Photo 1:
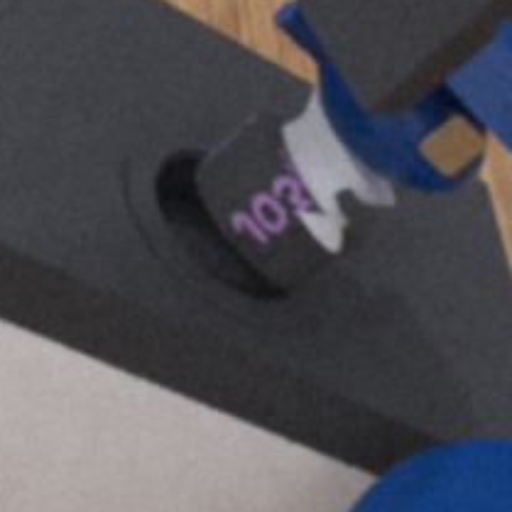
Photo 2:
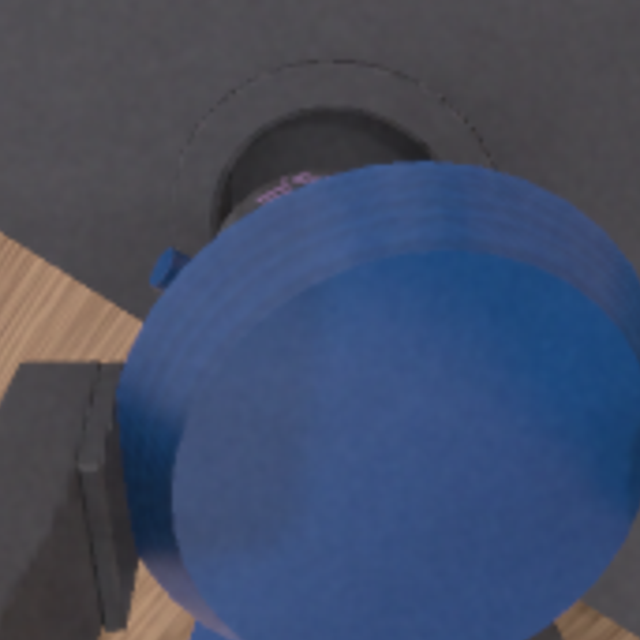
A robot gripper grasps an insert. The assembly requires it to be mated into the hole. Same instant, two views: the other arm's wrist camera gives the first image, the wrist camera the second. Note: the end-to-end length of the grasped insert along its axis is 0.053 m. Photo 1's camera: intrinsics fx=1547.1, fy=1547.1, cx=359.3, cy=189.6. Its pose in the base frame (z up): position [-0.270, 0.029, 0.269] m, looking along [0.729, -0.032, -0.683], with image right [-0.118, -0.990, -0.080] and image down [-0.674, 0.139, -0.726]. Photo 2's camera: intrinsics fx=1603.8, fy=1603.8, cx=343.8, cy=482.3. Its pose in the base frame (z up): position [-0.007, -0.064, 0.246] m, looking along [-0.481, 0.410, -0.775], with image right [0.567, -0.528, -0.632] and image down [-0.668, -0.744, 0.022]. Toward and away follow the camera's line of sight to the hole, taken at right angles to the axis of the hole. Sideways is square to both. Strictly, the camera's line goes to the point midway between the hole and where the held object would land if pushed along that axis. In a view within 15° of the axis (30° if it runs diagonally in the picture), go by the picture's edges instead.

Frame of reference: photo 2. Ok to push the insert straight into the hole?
No. Tilt the insert's back end 16° to the left and 5° away from the viewer, pivoting on its tip. Shift the insert 2 mm to the right and 4 mm toward the viewer. Then guide it straight in.
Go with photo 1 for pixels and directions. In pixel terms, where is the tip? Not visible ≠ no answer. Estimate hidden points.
(249, 229)
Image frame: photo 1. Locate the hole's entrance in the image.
(232, 223)
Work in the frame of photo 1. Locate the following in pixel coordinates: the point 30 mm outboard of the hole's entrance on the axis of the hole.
(346, 108)
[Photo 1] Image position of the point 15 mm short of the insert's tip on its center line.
(317, 171)
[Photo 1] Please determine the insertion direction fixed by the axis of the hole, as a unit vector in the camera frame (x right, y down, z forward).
[-0.64, 0.62, 0.47]
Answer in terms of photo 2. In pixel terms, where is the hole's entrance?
(336, 229)
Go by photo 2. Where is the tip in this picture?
(312, 270)
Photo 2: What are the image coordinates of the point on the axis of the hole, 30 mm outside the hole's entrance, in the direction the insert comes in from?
(312, 339)
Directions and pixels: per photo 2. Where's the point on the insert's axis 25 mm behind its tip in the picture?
(356, 357)
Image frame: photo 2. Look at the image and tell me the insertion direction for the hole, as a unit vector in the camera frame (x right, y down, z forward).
[0.08, -0.54, 0.84]
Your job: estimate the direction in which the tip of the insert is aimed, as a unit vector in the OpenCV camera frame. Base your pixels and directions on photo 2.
[-0.21, -0.50, 0.84]
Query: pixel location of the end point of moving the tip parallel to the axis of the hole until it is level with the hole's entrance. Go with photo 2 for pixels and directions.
(315, 257)
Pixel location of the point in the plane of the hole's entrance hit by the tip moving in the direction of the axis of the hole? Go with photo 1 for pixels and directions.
(235, 243)
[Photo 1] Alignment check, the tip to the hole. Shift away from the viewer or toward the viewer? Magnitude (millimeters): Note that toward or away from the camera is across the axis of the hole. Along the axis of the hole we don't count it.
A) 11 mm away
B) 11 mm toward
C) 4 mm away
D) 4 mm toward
C
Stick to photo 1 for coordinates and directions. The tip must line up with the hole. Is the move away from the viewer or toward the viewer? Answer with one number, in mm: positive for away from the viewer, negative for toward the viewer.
4
